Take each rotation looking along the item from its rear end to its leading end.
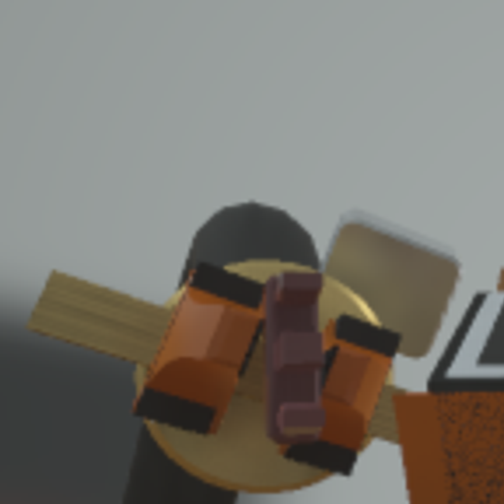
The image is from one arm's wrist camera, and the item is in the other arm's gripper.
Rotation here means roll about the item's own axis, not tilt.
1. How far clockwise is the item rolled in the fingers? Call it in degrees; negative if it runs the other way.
20.6
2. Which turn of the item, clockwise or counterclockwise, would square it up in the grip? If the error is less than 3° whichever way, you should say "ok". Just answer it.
counterclockwise
